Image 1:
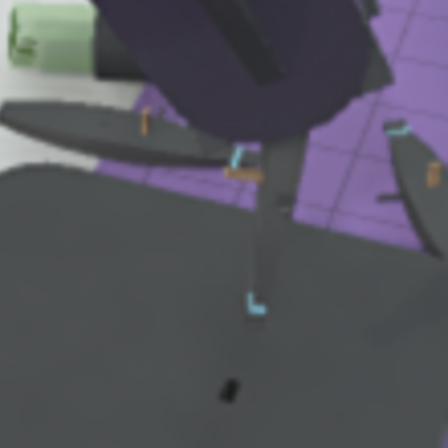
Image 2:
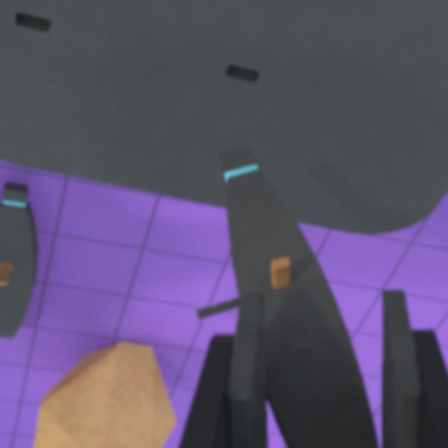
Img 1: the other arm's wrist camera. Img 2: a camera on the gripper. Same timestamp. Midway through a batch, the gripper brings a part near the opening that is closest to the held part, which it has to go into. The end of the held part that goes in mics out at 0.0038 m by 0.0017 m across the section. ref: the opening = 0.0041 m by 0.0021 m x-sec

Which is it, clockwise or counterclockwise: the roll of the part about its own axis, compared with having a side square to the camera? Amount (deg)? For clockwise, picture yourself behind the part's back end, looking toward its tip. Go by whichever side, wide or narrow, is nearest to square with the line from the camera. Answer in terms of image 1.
Unclear from this view: probably between 13° clockwise and 30° counterclockwise. A closer look or another angle would help.

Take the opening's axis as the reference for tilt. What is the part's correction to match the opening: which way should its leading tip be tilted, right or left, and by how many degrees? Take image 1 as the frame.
Right, 5 degrees

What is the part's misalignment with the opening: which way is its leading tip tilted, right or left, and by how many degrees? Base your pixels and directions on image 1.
Left, 5 degrees

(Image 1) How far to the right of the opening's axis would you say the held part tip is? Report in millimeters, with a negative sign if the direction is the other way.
2.3

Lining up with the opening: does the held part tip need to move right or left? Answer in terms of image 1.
Left

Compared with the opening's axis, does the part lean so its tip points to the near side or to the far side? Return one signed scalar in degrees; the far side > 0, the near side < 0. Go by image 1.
-18

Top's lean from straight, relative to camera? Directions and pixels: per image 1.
18° away from the camera.

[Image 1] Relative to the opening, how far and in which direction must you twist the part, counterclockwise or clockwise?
Twist it 20° clockwise.

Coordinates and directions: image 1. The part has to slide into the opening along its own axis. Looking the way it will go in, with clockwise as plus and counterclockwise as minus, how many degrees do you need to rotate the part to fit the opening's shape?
+20°
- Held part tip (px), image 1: (252, 327)
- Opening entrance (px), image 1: (229, 390)
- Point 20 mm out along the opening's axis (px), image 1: (237, 273)
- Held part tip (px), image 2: (234, 153)
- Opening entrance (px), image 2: (242, 73)
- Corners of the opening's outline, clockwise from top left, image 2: (229, 64), (260, 71), (255, 83), (224, 75)
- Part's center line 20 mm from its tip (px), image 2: (283, 296)
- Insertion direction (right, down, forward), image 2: [-0.04, -0.68, 0.74]
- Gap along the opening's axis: 11.8 mm
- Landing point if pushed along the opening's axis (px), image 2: (239, 86)
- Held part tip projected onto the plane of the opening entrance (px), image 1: (247, 393)

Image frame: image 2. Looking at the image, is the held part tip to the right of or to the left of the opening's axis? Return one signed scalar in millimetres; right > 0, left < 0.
-0.2
